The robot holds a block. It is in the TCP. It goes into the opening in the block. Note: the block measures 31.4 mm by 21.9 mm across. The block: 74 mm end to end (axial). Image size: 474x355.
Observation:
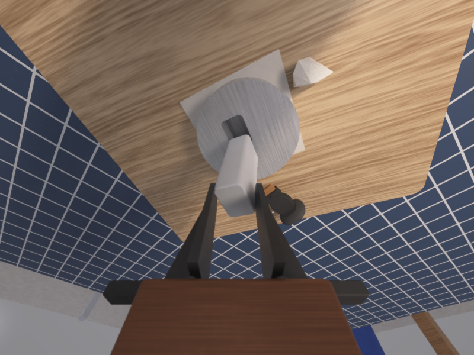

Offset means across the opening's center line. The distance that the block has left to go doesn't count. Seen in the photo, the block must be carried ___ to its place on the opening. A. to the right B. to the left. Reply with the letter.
B

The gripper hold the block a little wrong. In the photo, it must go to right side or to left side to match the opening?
Left side

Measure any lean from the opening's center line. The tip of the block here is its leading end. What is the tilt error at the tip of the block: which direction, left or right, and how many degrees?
Right, 6°

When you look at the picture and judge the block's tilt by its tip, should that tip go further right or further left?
The tip should go further left.

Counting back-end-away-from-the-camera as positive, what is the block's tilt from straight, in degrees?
5 degrees

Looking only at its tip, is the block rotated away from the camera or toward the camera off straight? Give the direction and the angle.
Toward the camera, 5°

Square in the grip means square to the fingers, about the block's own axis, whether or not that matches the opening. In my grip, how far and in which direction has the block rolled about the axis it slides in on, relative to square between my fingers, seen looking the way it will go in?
22° counterclockwise

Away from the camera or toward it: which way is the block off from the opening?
away

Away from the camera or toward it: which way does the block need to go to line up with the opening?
toward

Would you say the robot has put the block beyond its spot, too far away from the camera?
Yes
